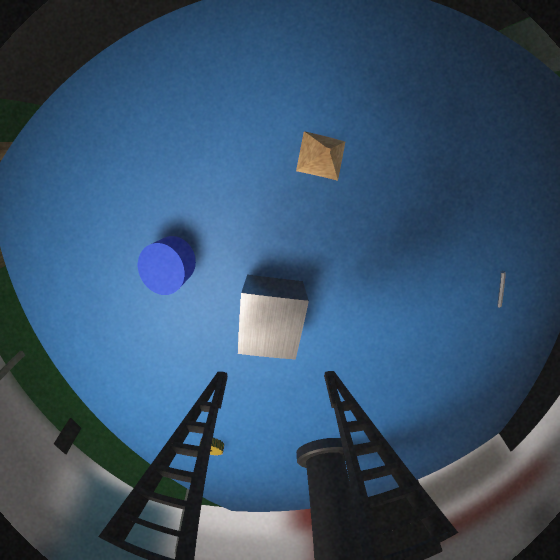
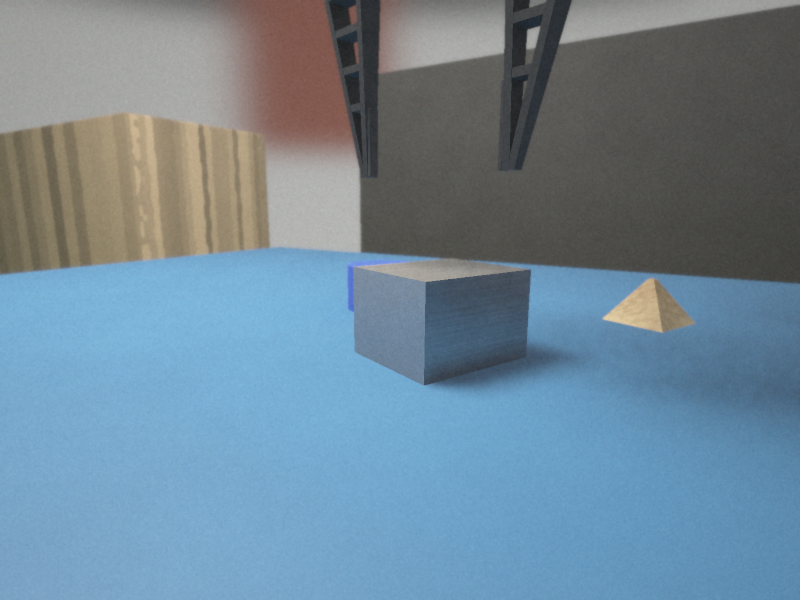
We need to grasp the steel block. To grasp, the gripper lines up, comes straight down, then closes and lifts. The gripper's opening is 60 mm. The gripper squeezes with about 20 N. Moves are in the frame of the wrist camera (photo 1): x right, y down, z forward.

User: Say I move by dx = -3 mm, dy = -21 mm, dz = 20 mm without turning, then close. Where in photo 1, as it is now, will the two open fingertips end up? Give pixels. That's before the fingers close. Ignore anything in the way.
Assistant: [227, 333] and [315, 333]

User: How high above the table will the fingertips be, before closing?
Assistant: 43 mm

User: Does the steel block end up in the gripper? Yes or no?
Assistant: No

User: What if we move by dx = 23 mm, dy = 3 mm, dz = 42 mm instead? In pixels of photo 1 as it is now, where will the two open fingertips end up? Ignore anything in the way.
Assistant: [267, 358] and [341, 355]

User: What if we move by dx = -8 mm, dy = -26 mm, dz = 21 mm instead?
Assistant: [221, 326] and [308, 326]
